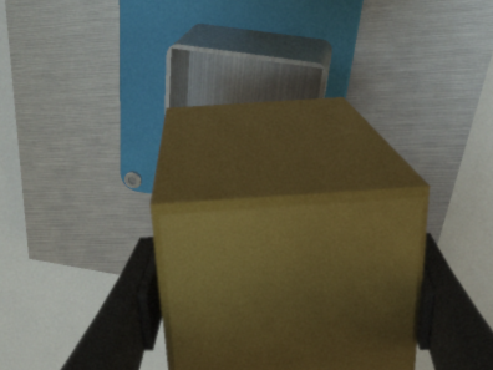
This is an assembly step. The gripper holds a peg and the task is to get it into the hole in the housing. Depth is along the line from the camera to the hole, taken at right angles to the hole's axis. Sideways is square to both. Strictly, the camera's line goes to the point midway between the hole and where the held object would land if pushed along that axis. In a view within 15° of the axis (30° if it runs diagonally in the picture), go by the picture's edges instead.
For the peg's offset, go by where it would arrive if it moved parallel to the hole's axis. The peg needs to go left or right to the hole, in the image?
Left
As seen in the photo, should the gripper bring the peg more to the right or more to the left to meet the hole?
It should bring it more to the left.
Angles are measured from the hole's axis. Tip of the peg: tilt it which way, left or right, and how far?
11° to the right
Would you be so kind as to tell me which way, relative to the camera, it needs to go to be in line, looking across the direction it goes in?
Away from the camera
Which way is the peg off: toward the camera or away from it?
Toward the camera, 7 mm.
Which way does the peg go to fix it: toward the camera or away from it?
Away from the camera, 7 mm.
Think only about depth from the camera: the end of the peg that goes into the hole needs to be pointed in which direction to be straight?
Toward the camera
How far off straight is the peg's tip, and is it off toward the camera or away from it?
10°, away from the camera
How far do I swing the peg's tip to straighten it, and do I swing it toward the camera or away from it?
10°, toward the camera
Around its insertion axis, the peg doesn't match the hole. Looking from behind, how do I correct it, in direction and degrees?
Clockwise by 8°
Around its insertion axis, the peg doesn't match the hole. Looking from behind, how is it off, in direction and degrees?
Counter-clockwise by 8°
